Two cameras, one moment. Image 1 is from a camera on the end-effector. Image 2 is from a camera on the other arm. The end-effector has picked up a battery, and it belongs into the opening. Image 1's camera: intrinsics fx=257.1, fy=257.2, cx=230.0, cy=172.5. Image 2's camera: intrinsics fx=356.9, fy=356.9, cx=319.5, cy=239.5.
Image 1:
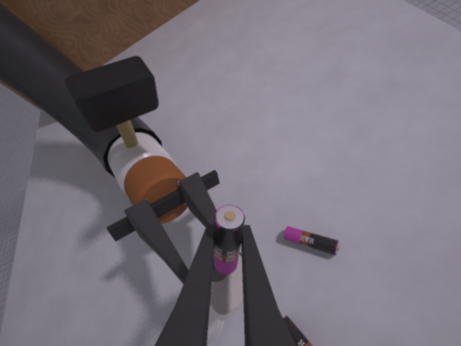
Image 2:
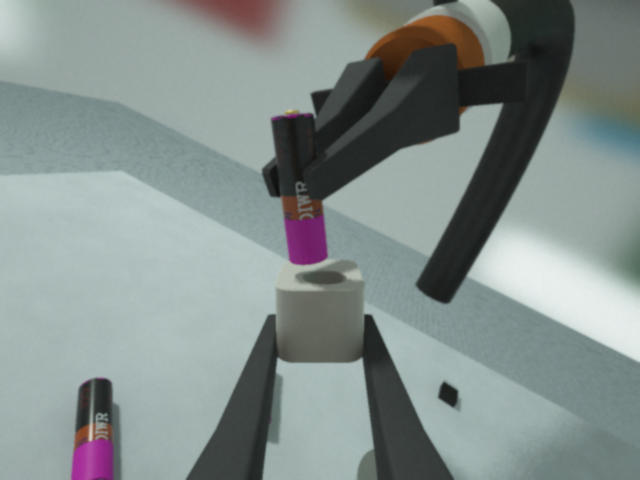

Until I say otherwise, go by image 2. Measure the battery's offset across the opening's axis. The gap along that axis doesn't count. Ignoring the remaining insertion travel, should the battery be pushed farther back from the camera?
No.
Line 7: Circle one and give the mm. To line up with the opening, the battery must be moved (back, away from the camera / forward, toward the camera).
Forward, toward the camera, 2.4 mm
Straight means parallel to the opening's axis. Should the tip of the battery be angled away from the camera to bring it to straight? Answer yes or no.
no
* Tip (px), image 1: [226, 262]
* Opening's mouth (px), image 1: [215, 268]
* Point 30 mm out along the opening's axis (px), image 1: [214, 251]
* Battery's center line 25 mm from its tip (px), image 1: [227, 242]
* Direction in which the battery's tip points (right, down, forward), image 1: [-0.05, 0.69, 0.73]
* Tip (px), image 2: [308, 258]
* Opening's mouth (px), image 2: [325, 277]
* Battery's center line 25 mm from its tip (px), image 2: [300, 191]
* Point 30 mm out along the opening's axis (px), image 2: [325, 193]
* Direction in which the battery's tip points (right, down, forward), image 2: [0.10, 0.95, 0.28]
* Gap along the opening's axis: 6.2 mm
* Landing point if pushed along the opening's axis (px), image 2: [308, 275]
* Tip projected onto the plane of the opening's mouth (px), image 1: [225, 266]
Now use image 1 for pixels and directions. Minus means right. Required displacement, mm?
6.3 mm
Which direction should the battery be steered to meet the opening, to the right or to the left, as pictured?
It should be steered to the left.
